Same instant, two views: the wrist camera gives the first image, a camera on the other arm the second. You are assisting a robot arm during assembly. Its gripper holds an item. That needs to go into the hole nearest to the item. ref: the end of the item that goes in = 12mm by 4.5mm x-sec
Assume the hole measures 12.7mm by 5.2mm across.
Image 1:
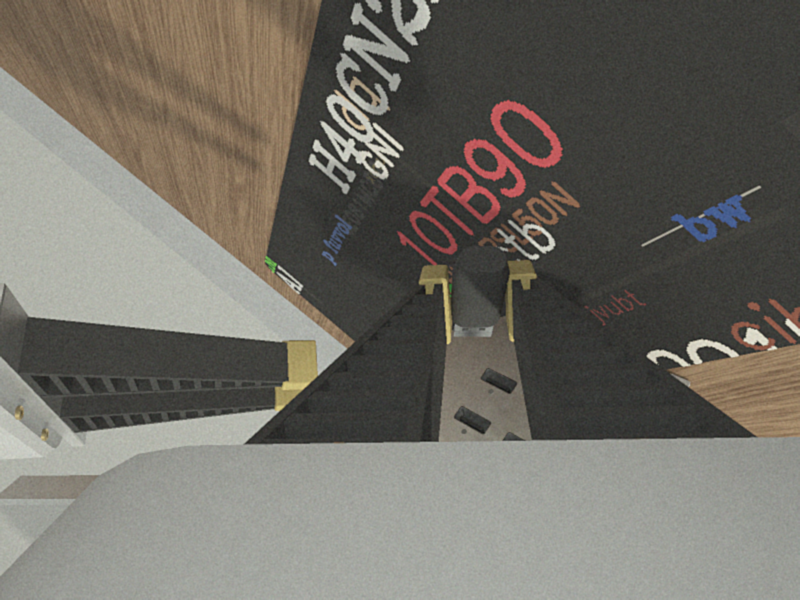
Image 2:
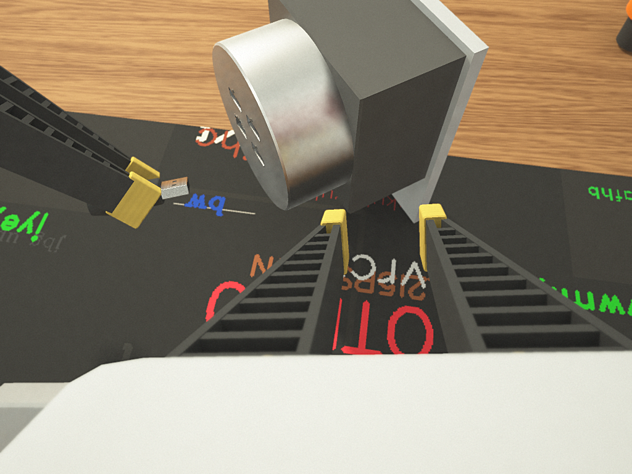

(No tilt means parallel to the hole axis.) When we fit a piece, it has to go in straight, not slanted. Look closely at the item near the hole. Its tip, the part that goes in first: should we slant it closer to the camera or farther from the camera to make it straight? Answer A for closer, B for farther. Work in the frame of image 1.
A
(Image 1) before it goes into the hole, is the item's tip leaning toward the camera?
no
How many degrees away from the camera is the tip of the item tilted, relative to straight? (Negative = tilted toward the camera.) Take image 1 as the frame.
10°
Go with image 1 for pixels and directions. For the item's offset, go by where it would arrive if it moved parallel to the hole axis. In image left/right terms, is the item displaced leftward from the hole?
Yes
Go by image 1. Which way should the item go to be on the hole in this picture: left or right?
right
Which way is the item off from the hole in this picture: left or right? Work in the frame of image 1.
left
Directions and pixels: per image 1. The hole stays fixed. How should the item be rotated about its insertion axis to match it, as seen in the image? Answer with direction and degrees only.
clockwise 35 degrees
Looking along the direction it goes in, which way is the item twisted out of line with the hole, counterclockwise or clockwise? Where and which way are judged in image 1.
It's twisted 35° counterclockwise out of line.
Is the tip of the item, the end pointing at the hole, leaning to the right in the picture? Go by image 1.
No
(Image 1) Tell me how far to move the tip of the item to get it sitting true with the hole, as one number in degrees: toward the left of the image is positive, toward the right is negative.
-10°
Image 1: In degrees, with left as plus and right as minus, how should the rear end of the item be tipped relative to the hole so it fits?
+10°
